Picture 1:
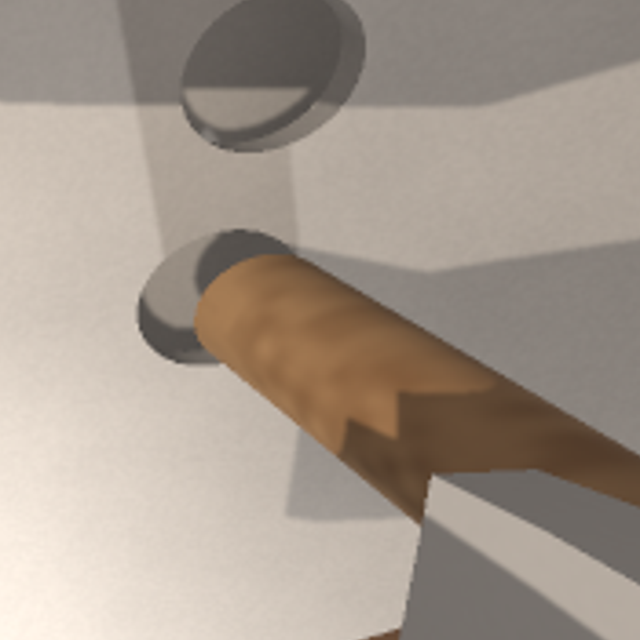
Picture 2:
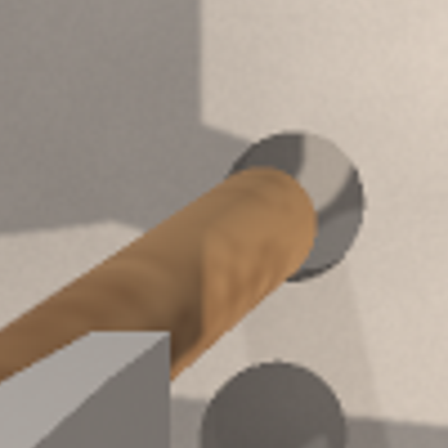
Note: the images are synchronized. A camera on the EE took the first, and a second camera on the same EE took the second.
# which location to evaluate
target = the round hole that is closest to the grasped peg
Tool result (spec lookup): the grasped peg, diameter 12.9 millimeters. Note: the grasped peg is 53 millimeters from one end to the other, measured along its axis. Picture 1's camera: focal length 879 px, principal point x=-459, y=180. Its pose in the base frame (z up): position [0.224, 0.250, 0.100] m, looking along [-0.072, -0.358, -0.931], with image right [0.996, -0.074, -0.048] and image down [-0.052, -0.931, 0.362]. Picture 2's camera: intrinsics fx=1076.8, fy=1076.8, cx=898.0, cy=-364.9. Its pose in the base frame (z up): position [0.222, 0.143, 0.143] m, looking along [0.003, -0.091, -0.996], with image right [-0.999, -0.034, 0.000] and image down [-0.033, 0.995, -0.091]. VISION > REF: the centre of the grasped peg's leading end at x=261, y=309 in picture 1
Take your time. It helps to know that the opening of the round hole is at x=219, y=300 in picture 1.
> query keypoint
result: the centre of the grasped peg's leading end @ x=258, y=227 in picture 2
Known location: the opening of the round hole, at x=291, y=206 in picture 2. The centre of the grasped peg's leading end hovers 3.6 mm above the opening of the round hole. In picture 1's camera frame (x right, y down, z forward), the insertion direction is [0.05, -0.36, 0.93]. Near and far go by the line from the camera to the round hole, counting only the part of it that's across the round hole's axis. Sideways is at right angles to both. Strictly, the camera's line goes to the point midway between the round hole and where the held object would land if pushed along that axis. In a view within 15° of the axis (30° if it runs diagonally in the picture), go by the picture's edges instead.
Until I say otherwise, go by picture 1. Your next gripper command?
Shift the grasped peg 1.6 mm toward the bottom of the picture. Then slide it straight in.

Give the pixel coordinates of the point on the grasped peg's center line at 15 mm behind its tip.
x=383, y=395

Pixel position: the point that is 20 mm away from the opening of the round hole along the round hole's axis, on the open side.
x=374, y=412

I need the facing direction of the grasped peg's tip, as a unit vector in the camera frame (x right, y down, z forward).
[0.05, -0.36, 0.93]

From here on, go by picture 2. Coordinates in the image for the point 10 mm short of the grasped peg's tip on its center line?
x=200, y=271

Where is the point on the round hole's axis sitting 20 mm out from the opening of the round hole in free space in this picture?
x=175, y=296

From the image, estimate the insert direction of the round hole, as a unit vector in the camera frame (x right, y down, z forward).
[0.00, 0.09, 1.00]

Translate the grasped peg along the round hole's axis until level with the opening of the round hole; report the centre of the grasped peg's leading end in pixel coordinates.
x=276, y=213

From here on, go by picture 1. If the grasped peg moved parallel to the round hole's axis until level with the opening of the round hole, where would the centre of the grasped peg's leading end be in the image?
x=237, y=293

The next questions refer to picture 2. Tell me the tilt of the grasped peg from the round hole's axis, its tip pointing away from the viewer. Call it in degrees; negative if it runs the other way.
0
